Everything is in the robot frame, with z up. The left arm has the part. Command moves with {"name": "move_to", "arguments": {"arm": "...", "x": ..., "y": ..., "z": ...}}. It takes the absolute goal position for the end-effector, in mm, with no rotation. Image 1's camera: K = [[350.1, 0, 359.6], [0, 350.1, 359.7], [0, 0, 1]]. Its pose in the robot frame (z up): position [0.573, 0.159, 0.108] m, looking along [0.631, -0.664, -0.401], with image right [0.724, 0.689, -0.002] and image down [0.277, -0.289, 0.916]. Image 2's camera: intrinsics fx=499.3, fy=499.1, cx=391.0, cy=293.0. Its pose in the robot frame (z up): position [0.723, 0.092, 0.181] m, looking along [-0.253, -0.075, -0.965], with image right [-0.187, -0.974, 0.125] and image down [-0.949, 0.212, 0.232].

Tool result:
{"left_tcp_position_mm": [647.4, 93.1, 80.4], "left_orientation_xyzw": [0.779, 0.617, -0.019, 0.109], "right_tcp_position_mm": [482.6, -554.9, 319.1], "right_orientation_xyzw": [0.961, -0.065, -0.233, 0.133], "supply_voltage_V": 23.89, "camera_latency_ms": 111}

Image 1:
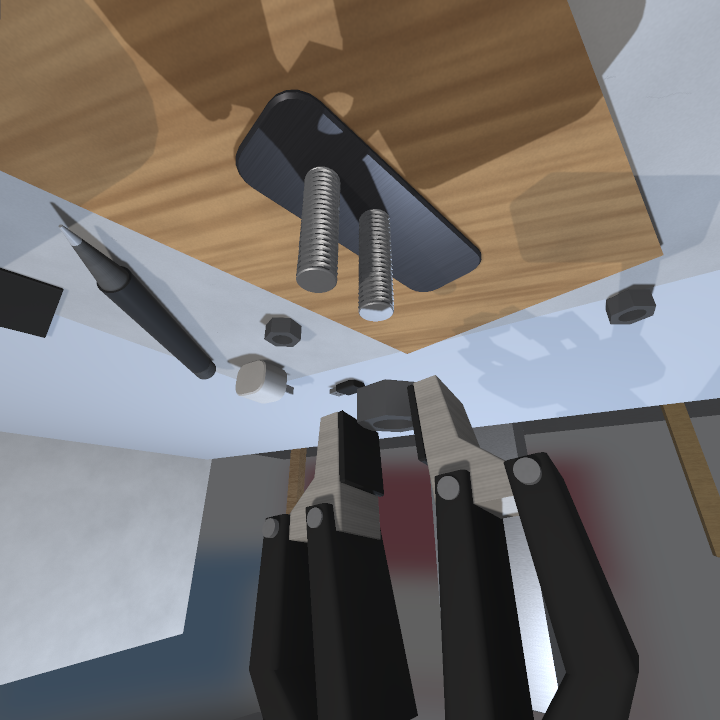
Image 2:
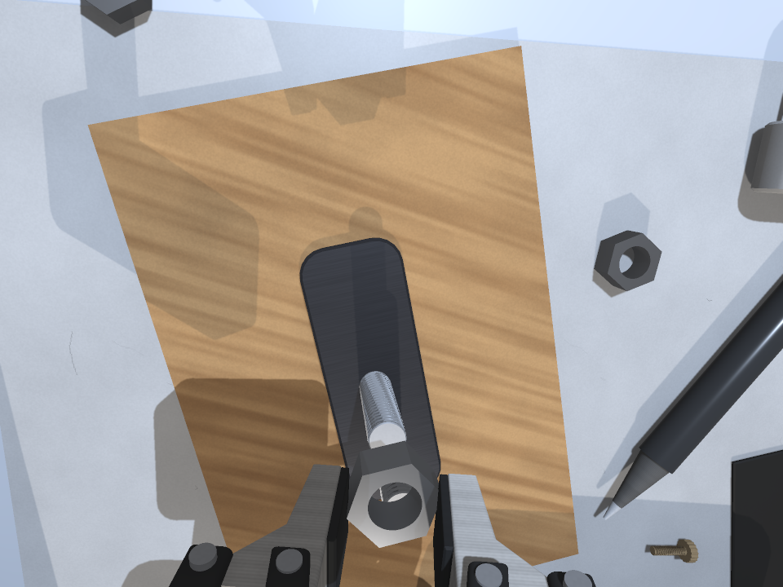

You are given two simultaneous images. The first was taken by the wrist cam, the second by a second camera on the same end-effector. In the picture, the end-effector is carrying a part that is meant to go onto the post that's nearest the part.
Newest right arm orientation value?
[0.961, -0.065, -0.233, 0.133]
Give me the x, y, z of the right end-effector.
[482.6, -554.9, 319.1]
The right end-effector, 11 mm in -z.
{"name": "move_to", "arguments": {"arm": "right", "x": 482.6, "y": -554.9, "z": 308.1}}
